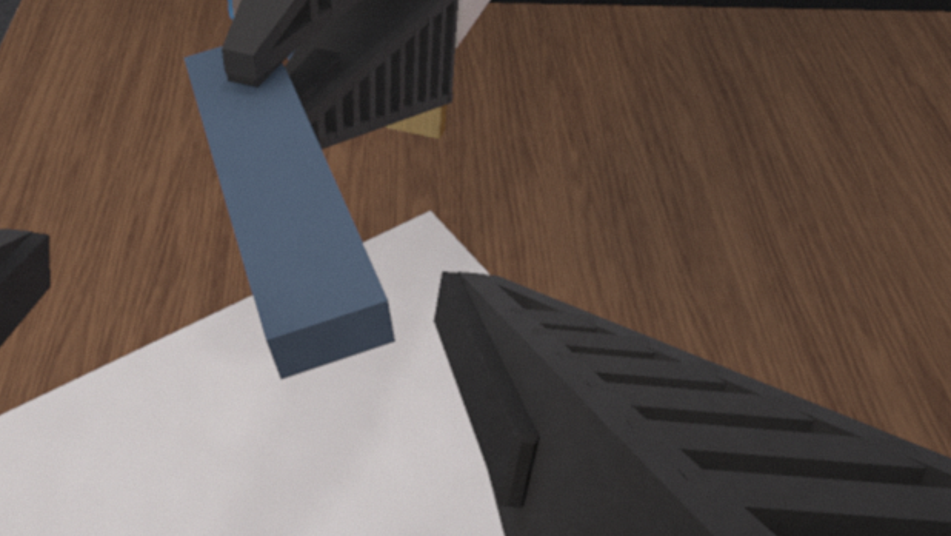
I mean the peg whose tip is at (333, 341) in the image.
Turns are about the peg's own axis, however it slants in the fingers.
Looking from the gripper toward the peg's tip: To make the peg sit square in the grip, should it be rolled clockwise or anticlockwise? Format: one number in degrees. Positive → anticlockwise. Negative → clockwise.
+8

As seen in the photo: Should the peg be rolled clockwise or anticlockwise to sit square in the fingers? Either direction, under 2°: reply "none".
clockwise
